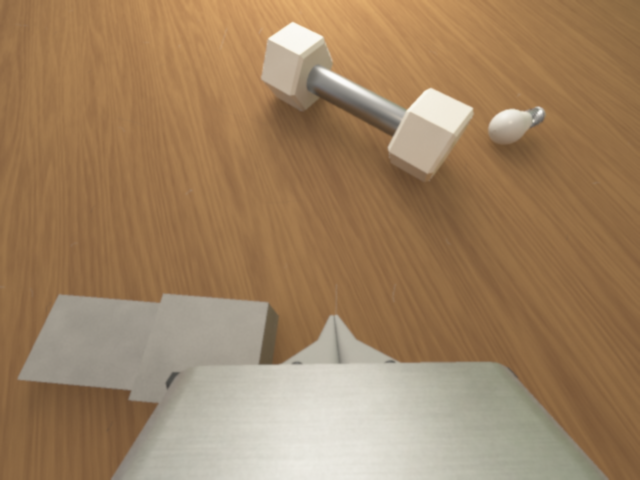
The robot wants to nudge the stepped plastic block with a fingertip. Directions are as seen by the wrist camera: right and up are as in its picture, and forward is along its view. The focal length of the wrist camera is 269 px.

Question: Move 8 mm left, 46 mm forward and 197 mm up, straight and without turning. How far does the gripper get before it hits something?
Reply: All the way

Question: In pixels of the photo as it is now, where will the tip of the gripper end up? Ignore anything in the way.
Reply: (319, 35)

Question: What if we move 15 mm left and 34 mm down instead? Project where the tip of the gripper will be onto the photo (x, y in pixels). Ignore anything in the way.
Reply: (307, 381)

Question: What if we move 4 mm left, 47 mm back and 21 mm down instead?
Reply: (329, 411)

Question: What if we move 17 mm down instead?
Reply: (333, 352)
